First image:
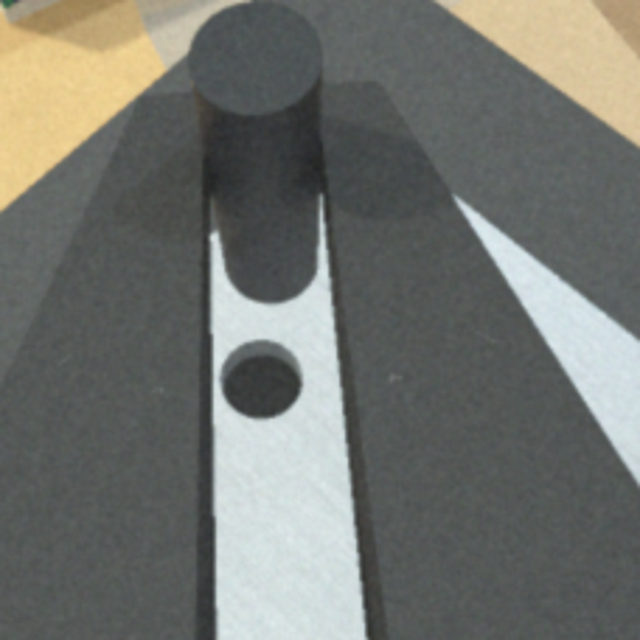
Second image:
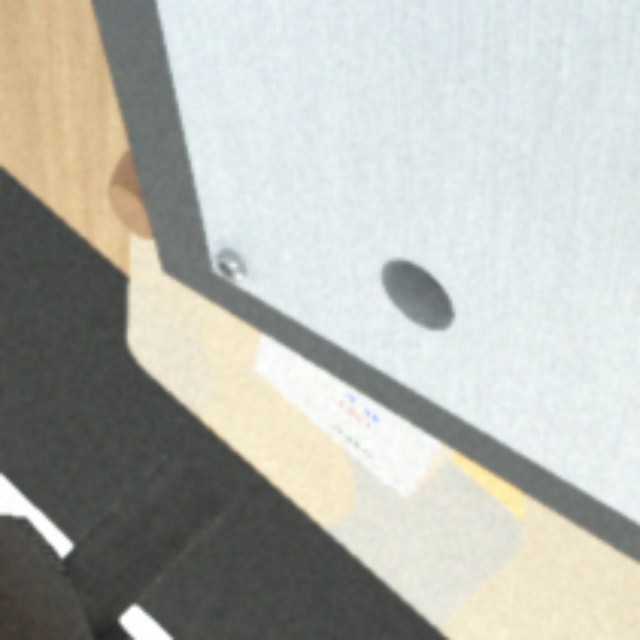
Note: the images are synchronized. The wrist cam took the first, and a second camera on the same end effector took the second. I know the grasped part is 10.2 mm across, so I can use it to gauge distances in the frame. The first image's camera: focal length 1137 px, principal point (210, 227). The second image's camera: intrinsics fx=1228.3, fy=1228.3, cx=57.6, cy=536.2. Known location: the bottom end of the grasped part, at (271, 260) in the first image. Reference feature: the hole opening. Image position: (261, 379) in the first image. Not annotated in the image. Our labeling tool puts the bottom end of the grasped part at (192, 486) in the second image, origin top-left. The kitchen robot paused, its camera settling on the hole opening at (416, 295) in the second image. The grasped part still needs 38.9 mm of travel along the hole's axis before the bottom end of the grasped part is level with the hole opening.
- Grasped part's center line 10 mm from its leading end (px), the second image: (135, 543)

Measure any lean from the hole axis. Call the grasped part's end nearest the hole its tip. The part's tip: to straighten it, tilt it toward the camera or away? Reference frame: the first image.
Toward, by 2°.

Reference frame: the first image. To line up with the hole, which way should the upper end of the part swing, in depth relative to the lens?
Away from the lens
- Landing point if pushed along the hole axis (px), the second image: (405, 281)
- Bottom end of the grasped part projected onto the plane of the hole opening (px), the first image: (277, 377)

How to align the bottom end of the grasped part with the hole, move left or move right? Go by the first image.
Left

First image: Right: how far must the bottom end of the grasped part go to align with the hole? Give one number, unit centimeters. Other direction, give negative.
-0.2
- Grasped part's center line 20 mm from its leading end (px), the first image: (264, 174)
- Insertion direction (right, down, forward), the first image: [0.07, 0.44, 0.89]

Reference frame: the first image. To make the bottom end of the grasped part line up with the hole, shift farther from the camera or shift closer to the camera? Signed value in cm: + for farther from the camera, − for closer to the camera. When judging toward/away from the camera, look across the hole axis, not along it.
0.0
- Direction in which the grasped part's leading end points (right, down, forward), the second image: [0.70, -0.68, 0.22]
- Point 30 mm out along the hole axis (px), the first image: (253, 294)
